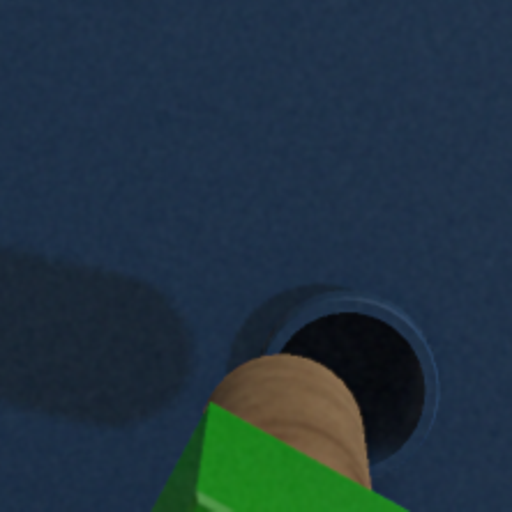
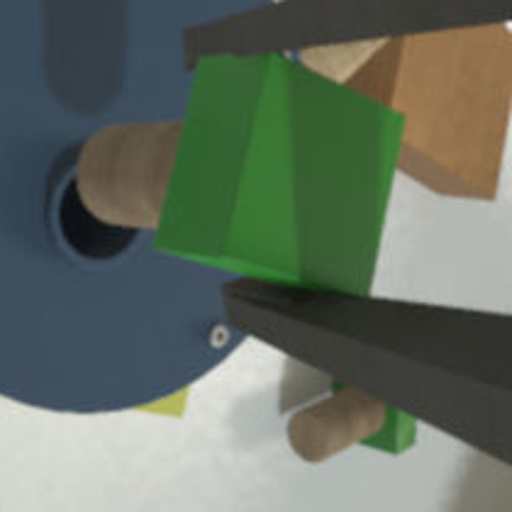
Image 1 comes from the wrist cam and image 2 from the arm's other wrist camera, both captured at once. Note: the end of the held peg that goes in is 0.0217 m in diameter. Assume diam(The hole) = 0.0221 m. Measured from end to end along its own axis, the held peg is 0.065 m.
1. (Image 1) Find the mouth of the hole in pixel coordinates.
(347, 390)
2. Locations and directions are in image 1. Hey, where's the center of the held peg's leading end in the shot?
(281, 433)
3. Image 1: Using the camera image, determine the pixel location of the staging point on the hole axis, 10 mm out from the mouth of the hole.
(351, 420)
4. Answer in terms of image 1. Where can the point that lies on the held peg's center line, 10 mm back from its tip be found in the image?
(280, 467)
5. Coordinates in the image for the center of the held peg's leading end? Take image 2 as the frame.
(117, 174)
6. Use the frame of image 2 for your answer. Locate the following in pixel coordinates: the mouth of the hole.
(101, 212)
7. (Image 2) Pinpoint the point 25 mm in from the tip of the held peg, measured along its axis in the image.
(183, 176)
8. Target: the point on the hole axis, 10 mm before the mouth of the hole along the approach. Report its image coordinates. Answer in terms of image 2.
(124, 214)
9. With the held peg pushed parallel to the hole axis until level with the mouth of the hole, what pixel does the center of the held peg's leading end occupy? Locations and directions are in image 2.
(91, 173)
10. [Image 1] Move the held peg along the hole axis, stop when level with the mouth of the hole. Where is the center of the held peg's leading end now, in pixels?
(281, 396)
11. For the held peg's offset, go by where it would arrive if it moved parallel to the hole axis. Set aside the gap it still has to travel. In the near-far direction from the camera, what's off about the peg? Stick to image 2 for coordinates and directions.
It's too near the camera.
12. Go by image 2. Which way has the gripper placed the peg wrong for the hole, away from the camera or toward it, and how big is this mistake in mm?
Toward the camera, 3 mm.
